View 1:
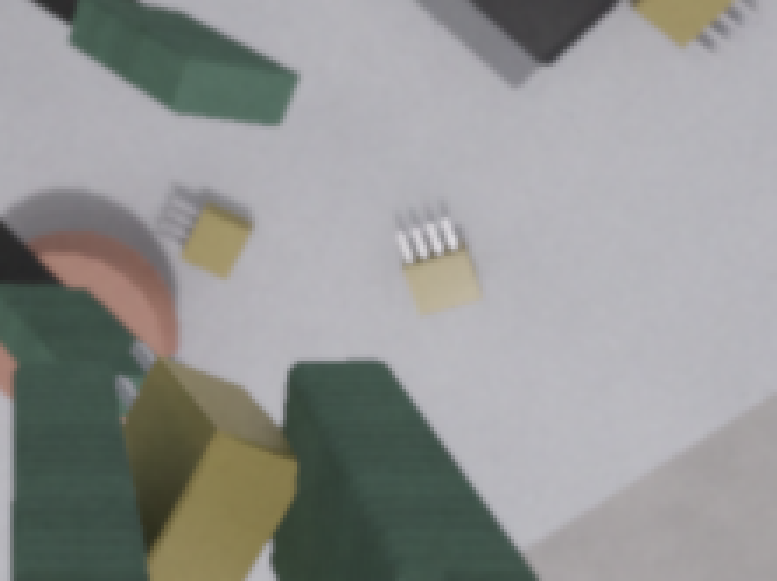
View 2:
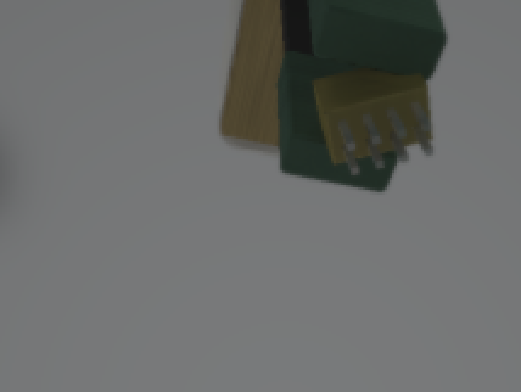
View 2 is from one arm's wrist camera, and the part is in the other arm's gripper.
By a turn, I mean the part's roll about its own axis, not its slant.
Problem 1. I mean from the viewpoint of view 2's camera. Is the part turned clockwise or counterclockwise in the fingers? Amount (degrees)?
25° counterclockwise
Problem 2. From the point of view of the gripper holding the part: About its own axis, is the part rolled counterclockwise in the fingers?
no
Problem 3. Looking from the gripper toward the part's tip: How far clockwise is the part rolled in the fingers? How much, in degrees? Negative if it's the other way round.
25
